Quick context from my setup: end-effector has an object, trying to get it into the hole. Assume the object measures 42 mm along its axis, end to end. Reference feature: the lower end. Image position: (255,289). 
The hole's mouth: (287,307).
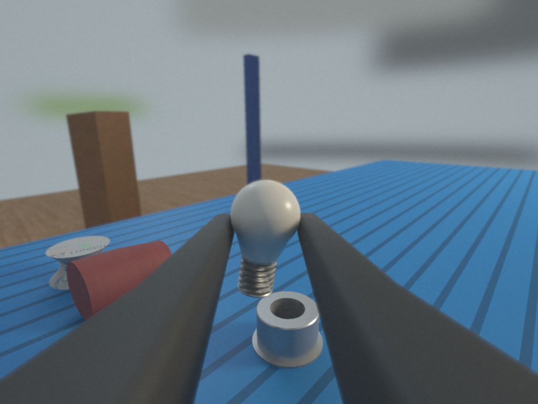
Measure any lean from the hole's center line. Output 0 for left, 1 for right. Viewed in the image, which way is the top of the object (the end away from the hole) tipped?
1
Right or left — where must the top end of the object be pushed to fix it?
It must be pushed to the left.
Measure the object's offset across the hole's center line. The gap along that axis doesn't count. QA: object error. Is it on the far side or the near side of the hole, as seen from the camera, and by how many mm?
Near side, 6.6 mm
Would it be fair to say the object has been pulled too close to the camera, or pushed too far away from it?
pulled
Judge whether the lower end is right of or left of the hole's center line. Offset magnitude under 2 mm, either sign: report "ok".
left
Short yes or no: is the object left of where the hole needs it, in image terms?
Yes
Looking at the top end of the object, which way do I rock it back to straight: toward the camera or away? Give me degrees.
Toward the camera, 3°
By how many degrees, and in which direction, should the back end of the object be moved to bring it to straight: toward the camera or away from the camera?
3°, toward the camera
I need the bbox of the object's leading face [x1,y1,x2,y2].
[237, 280, 272, 298]
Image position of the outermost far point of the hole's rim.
(286,297)
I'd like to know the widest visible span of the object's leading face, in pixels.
35 px
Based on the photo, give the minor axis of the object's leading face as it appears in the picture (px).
17 px
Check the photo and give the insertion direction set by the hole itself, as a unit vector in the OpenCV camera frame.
[0.01, 0.97, 0.25]
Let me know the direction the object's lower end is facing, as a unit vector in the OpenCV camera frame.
[-0.14, 0.97, 0.20]
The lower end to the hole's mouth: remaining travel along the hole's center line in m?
0.0127 m
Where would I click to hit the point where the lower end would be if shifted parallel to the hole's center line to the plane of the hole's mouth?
(255,318)
